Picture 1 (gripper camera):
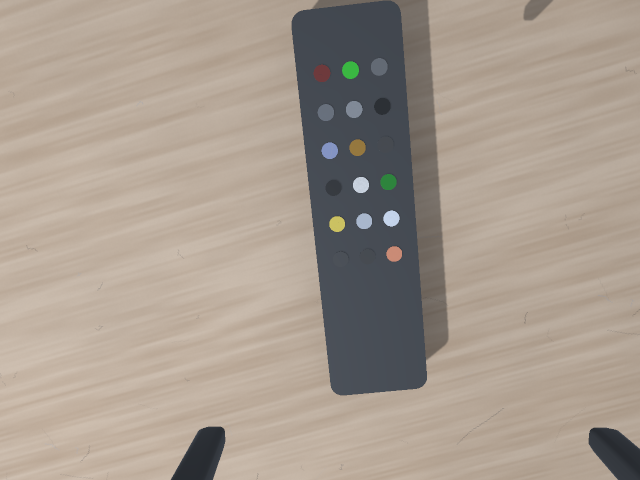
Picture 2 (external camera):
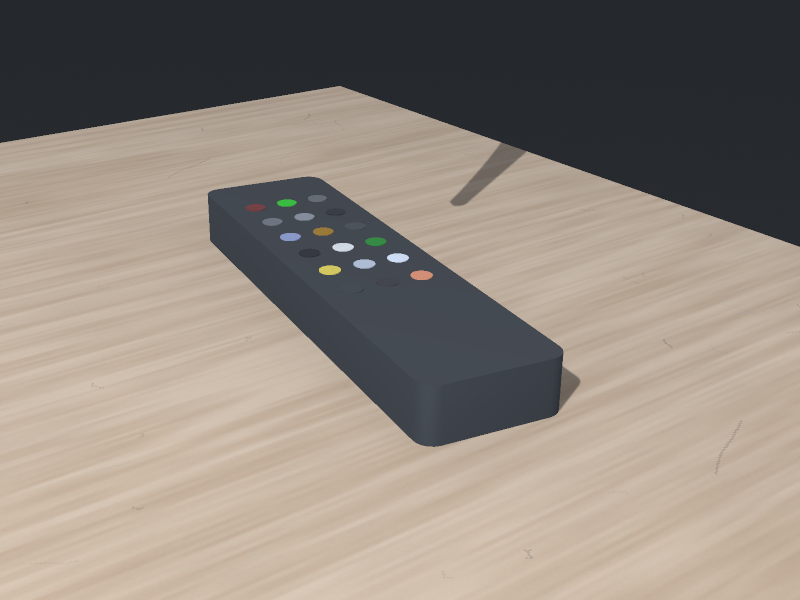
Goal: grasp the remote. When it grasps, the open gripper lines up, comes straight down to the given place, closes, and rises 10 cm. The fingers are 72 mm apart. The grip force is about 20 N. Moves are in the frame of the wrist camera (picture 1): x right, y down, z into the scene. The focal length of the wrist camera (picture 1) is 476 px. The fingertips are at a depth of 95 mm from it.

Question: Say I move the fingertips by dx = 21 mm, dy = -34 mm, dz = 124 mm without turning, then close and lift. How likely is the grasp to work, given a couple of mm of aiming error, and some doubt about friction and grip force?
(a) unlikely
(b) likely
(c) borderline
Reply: a
